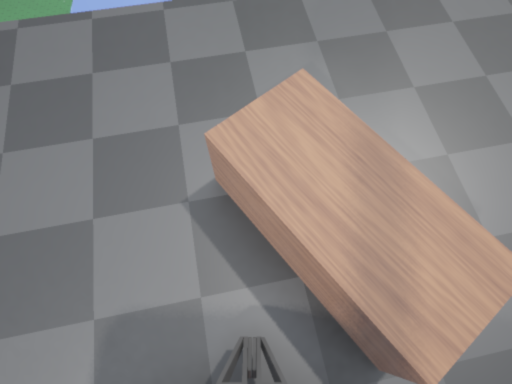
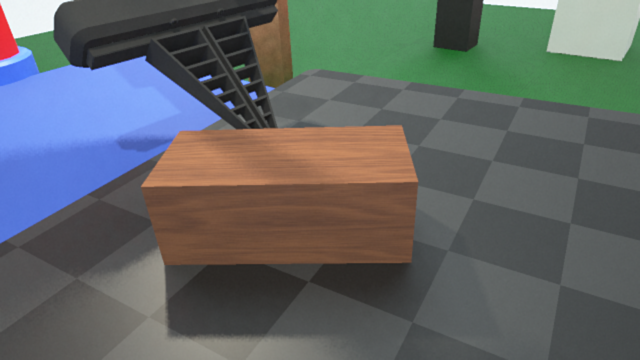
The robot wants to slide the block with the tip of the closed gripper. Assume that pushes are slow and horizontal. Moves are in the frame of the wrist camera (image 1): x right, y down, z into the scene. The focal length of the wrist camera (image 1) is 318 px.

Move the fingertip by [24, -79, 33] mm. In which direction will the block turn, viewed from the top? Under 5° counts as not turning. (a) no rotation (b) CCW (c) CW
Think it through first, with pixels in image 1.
The push goes from [252, 341] to [301, 151].
In image 1, it goes mostly up.
The center of mass is at [339, 215]. Projected to the push's height, it's at [335, 220].
The push's line passes left of the center of mass.
Pushing up, left of the center of mass, turns it clockwise.
Answer: c

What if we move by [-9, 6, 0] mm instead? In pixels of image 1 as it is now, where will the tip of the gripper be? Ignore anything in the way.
[229, 357]
